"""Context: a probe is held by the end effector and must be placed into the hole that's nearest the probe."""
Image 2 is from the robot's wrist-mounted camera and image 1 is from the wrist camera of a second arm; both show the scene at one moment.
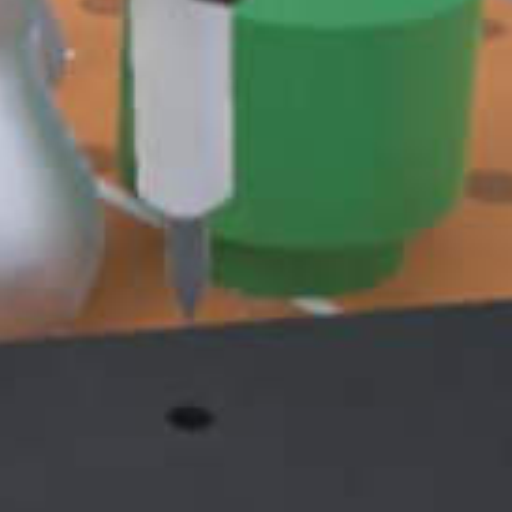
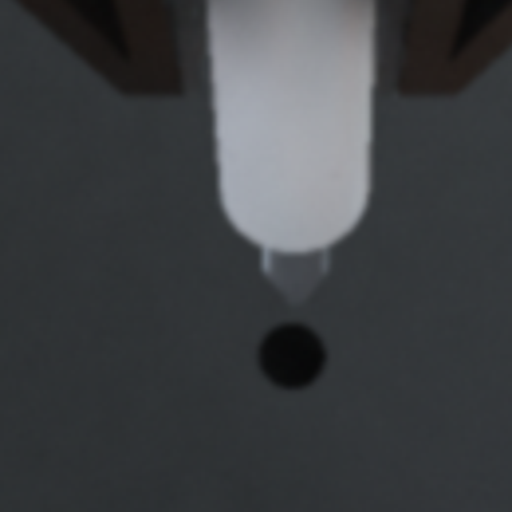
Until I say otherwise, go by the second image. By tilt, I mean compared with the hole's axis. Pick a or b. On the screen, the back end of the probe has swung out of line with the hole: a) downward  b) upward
b
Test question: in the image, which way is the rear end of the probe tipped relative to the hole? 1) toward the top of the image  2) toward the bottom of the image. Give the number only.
1
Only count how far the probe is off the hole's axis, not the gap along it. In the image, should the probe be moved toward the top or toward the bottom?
Bottom
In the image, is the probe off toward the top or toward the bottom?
Top
